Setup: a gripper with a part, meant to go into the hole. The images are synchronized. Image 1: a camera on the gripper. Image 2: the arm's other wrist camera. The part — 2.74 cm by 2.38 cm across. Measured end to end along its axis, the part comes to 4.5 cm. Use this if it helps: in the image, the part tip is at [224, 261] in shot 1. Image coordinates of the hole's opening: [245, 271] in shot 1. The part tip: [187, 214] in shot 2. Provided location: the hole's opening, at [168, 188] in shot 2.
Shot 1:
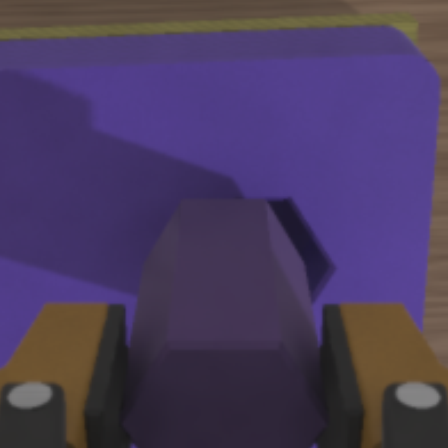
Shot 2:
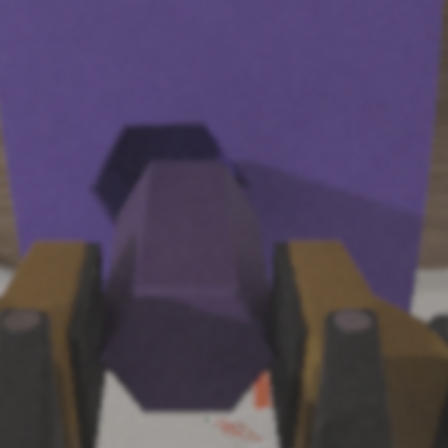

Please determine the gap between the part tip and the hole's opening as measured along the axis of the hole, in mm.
3.6 mm
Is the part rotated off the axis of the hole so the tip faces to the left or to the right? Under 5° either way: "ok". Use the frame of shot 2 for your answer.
ok
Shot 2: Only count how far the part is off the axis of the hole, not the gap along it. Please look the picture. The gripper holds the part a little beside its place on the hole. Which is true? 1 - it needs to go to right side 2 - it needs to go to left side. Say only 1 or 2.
2
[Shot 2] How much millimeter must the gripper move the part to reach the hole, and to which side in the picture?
3.8 mm to the left
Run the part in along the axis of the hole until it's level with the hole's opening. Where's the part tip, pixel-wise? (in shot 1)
[224, 251]
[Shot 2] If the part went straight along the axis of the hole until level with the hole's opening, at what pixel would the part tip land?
[187, 206]
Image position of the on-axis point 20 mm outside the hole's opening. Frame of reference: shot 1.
[247, 330]
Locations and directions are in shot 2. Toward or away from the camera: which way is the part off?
Away from the camera
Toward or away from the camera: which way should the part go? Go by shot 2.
Toward the camera
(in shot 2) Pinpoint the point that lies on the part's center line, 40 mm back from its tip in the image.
[187, 335]
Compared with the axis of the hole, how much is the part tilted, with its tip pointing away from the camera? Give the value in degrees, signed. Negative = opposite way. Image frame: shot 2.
0
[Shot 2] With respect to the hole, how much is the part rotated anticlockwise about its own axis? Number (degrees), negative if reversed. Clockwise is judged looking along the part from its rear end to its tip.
-2
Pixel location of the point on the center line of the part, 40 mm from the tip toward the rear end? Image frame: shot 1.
[224, 399]
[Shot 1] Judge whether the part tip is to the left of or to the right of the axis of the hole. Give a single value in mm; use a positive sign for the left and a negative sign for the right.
3.6
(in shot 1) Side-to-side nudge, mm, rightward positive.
3.6 mm
